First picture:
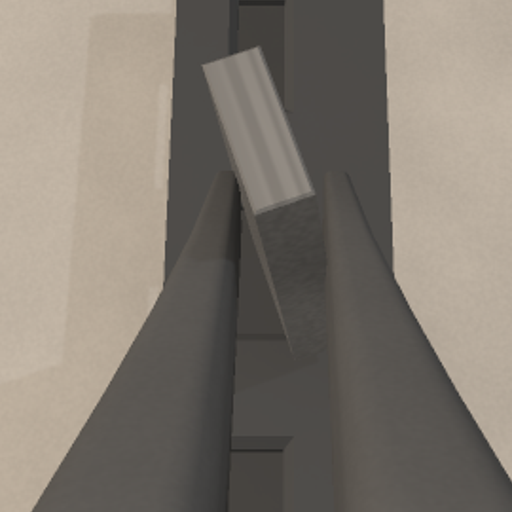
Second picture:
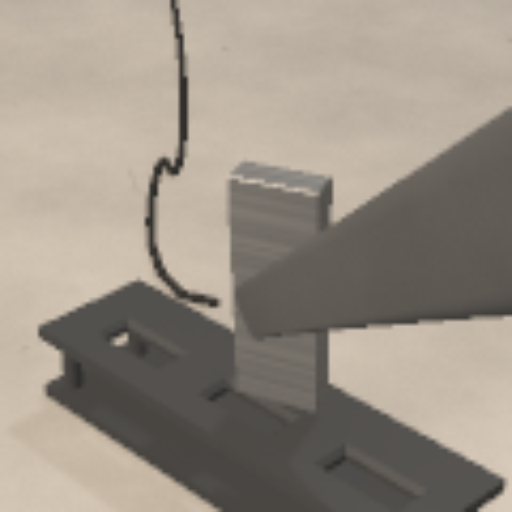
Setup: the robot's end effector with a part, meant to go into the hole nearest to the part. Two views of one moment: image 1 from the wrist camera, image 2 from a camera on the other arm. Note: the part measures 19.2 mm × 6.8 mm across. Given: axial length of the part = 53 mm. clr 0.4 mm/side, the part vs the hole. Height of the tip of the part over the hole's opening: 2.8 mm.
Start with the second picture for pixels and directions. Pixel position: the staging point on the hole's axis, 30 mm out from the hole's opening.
(252, 286)
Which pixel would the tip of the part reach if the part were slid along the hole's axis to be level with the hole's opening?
(281, 404)
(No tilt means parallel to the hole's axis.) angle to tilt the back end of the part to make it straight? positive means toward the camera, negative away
-4°
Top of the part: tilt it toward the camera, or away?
Away
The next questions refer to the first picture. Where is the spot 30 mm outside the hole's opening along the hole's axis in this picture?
(255, 180)
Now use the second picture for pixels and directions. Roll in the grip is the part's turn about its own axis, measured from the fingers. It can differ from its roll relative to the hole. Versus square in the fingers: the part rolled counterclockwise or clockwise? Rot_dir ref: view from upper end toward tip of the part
Counterclockwise
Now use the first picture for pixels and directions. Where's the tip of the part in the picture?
(296, 292)
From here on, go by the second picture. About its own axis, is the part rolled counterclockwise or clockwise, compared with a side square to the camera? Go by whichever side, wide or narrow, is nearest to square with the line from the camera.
Clockwise
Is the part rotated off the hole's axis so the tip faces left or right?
Right
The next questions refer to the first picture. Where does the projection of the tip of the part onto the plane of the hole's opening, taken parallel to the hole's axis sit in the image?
(296, 299)
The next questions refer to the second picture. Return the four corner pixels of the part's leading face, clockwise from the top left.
(250, 375), (327, 396), (314, 413), (236, 392)
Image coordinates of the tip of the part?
(281, 394)
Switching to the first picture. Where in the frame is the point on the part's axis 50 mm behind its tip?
(260, 139)
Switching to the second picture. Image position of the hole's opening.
(247, 404)
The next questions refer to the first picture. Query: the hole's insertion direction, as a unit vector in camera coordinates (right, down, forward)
[0.00, 0.47, 0.88]
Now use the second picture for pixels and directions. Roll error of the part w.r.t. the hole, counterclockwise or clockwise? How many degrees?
Counterclockwise, 18°
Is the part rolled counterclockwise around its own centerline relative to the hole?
Yes
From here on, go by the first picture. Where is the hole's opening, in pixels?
(258, 264)
